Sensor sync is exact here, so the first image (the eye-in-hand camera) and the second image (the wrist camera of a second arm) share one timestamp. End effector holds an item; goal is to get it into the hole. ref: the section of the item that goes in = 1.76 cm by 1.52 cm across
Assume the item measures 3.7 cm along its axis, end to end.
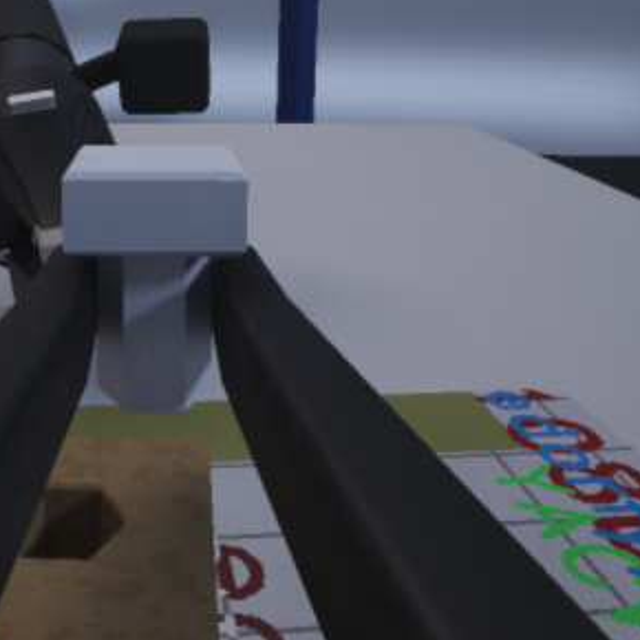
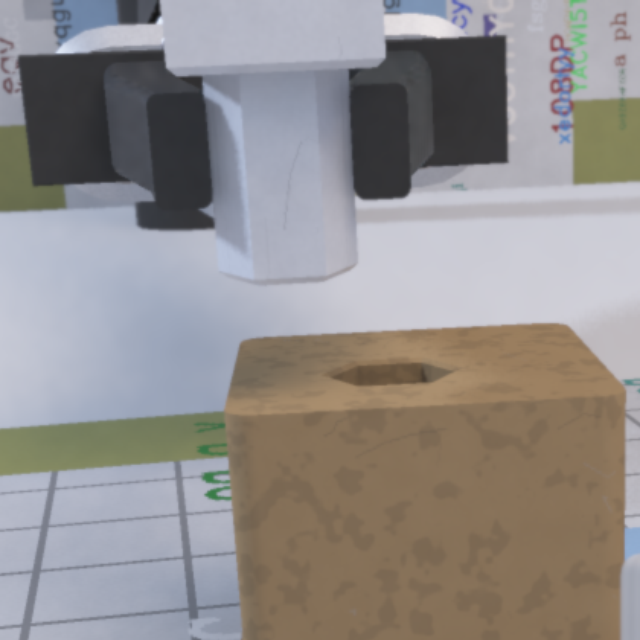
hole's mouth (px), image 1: [63, 518]
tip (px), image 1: [154, 391]
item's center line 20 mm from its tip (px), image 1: [154, 266]
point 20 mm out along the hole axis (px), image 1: [61, 391]
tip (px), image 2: [289, 273]
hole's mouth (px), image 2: [392, 371]
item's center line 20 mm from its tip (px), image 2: [278, 109]
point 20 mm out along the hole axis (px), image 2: [385, 221]
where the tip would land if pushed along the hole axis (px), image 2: [296, 391]
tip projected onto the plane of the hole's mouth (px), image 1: [154, 481]
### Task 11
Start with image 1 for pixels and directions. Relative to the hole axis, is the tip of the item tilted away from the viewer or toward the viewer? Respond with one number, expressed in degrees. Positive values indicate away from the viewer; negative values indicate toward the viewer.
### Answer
-2.1
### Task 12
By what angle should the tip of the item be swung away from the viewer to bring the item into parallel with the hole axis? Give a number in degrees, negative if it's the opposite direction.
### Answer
2.1
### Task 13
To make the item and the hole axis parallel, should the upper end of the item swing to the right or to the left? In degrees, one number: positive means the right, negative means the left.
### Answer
-0.3
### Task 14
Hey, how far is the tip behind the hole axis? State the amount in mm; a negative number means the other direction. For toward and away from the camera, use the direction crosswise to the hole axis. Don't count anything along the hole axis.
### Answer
8
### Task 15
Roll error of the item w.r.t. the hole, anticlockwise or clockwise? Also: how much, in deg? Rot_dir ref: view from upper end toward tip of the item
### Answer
2.3° anticlockwise
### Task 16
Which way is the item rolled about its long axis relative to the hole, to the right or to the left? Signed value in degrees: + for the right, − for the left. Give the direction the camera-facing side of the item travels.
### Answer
2.3
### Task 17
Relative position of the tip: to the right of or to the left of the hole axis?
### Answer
right
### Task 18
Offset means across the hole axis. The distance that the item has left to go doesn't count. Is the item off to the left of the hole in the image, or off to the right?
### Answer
It's off to the right.
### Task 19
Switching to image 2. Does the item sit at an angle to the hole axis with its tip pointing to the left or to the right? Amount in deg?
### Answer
0.0°
